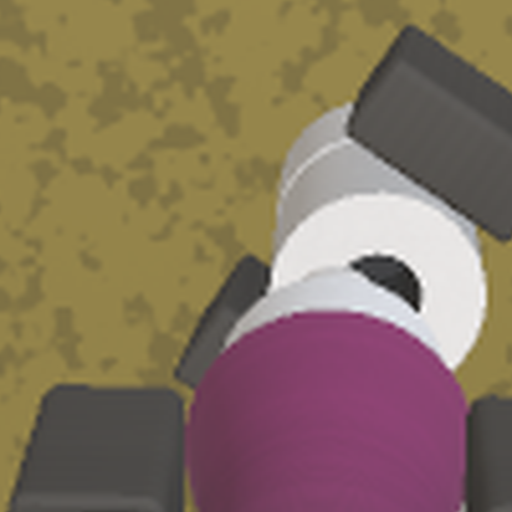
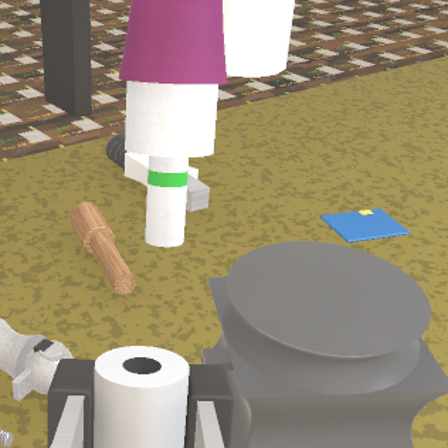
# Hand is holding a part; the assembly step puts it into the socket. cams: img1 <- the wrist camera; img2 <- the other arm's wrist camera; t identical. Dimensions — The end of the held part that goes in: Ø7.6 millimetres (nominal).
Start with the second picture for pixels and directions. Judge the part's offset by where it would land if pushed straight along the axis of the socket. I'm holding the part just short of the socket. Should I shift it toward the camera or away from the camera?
I should shift it toward the camera.

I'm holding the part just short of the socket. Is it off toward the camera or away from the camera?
It's off away from the camera.

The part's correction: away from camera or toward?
Toward the camera.

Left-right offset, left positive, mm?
-3 mm

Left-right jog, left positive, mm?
3 mm
